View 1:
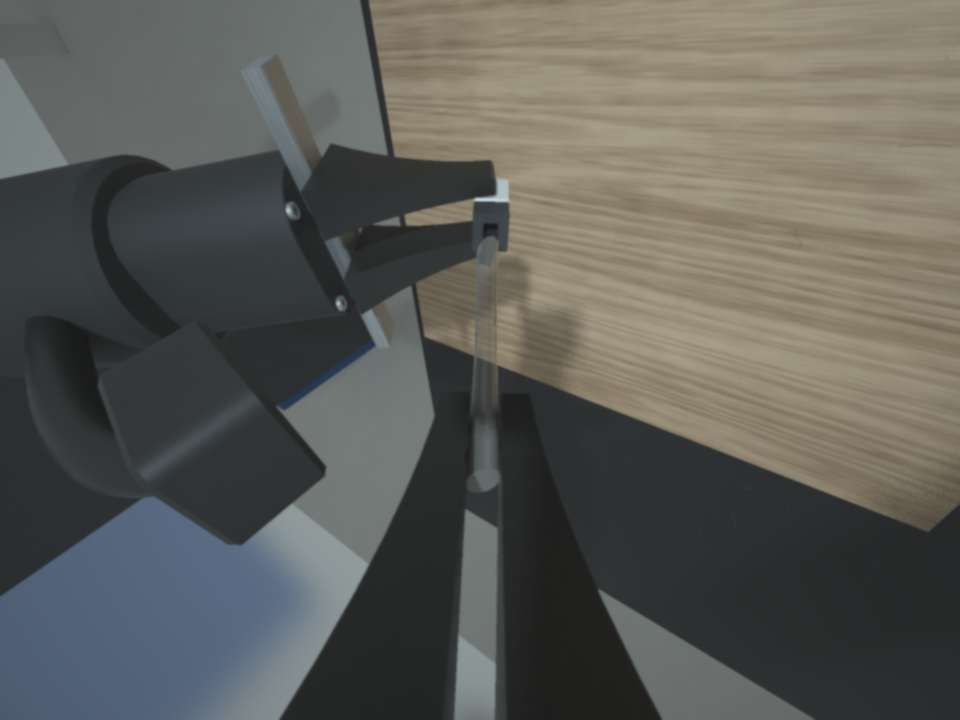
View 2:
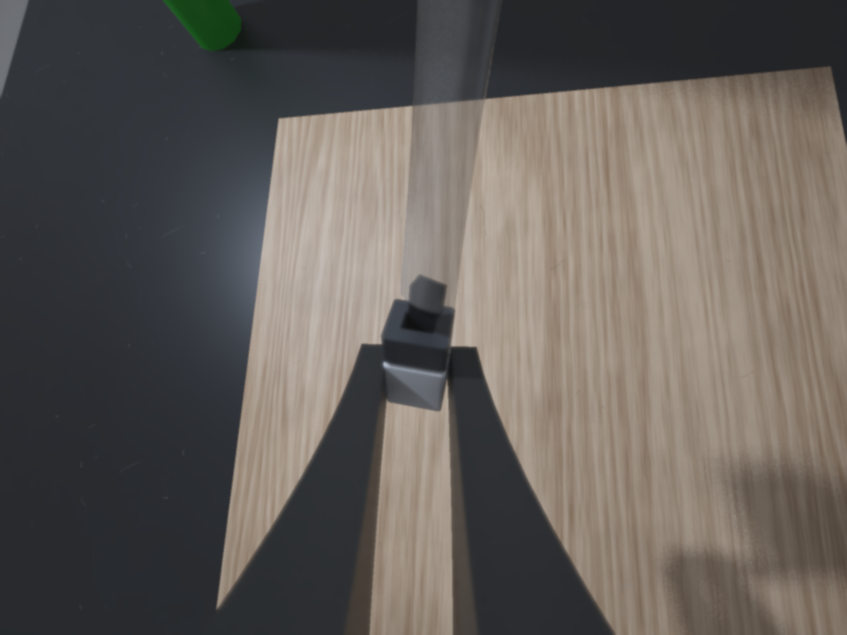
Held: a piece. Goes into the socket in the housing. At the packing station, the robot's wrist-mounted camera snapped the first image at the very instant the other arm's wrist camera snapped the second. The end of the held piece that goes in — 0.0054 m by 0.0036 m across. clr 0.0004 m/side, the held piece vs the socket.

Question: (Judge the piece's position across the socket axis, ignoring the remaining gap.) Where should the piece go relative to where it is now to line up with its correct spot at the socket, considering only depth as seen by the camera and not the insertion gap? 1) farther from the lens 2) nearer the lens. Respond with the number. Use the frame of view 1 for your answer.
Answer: 2
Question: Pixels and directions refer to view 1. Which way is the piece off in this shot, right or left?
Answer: It's off to the left.
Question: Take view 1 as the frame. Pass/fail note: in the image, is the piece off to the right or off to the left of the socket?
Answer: Off to the left
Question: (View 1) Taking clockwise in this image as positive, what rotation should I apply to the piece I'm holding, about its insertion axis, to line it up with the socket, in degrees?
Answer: -16°
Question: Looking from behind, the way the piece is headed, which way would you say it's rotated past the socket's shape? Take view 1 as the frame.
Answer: Clockwise.
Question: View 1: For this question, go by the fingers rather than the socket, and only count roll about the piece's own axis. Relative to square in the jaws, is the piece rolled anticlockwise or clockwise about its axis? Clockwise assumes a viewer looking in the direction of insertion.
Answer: Clockwise
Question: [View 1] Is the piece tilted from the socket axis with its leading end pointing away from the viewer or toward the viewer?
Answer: Toward
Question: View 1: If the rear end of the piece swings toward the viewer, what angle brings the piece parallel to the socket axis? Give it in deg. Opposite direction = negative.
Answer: +3
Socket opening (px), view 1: [490, 233]
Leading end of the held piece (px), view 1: [487, 238]
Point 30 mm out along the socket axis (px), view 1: [488, 296]
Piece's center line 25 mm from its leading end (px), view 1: [486, 293]
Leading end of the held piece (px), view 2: [424, 323]
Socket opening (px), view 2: [419, 322]
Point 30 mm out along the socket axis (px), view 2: [421, 171]
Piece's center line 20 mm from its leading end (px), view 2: [434, 233]
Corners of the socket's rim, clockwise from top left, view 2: [406, 312], [437, 316], [433, 333], [401, 328]
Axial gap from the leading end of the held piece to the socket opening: 0.9 mm
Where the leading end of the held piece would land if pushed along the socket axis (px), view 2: [424, 326]
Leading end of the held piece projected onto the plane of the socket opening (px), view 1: [487, 236]
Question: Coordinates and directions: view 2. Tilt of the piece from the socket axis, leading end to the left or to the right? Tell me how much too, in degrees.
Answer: 3° left
